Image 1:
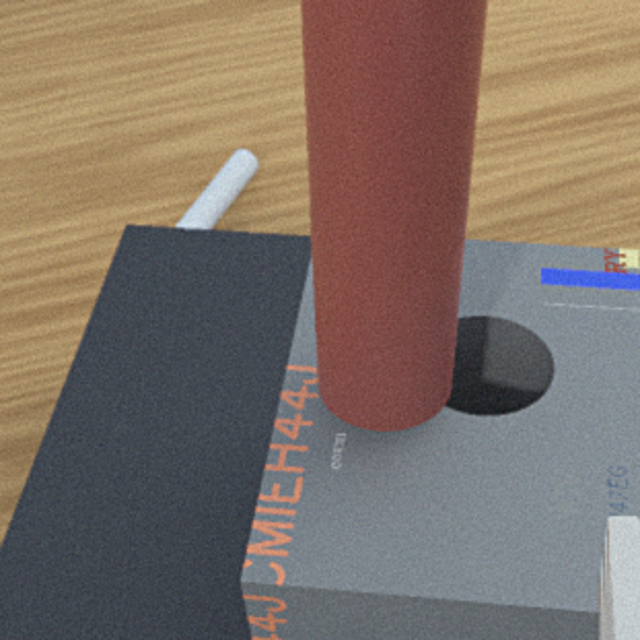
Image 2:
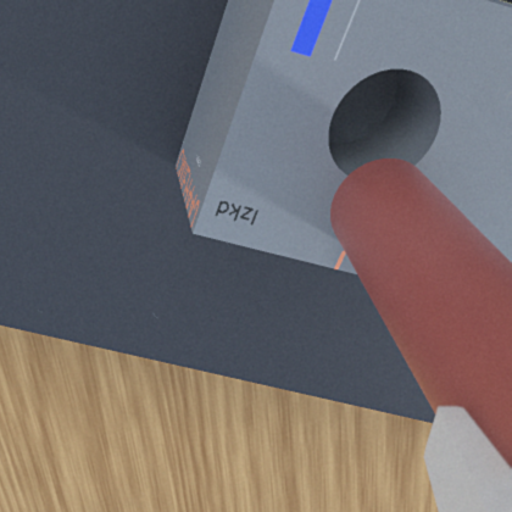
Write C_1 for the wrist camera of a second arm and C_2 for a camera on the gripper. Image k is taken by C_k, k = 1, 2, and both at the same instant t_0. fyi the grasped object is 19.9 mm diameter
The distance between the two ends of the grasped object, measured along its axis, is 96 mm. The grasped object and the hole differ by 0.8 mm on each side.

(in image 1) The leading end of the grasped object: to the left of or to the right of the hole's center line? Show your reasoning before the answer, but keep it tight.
Leading end at [384, 383], hole at [483, 364]
Gap along the axis ≈ 0.7 mm
Pushed straight in, it lands at [384, 386]
Its miss has a component of 97.8 px to the left
Scale that way ≈ 6.62 px/mm
Offset = 97.8 / 6.62 = 14.8 mm
Final answer: left

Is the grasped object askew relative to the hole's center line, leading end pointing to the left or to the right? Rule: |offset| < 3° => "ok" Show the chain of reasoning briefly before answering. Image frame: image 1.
Leading end at [384, 383]
50 mm back along its center line: [393, 42]
If it were straight, that would be at [385, 54]
The difference has a component of 6.0 px to the right
At about 9.14 px/mm, that's 6.0 / 9.14 = 0.7 mm
Its back end leans asin(0.7 / 50) = 1° that way, so its leading end points to the left
Final answer: ok

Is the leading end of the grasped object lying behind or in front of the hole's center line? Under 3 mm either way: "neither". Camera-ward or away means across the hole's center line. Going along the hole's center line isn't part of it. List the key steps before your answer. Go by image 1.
Image 1: leading end at [384, 383], hole at [483, 364]
Image 2: leading end at [379, 207], hole at [384, 127]
Let g be the gap along the axis, d the offset away from image 1's camera, and s the offset to the right in image 1
s ≈ -14.8 mm
In image 1 it looks -4.2 mm out along the axis: 0.72 g + 0.69 d + 0.05 s = -4.2
In image 2 it looks 10.7 mm out along the axis: 0.4 g - 0.83 d - 0.38 s = 10.7
Solving: g = 0.7 mm, d = -5.8 mm
Final answer: in front

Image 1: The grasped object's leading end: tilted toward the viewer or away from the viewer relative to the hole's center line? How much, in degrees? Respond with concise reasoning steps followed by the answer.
If it were straight, the grasped object would be seen about 45° from end-on
It's seen about 47° from end-on
Its back end leans 47 - 45 = 2° away from the viewer, so its leading end points toward the viewer
Final answer: 2° toward
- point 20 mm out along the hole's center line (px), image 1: [496, 256]
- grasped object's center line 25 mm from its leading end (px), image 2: [413, 252]
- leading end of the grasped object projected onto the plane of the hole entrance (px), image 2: [378, 206]

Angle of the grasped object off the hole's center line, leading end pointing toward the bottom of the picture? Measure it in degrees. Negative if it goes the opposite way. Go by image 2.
+1

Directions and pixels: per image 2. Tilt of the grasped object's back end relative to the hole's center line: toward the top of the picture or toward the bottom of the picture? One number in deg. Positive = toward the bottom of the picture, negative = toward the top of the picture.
-1
